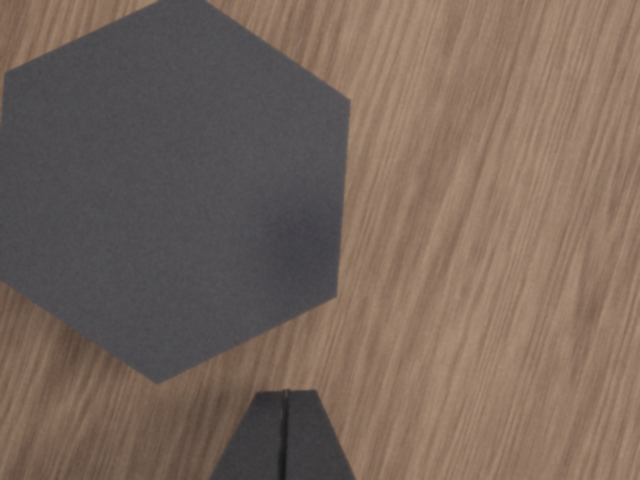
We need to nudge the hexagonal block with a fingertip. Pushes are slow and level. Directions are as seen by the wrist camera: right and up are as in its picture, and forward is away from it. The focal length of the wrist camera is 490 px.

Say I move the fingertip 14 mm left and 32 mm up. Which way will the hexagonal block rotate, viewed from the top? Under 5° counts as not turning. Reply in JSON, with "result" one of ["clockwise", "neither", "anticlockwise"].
{"result": "neither"}

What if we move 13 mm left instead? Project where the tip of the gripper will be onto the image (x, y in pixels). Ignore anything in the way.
(235, 405)
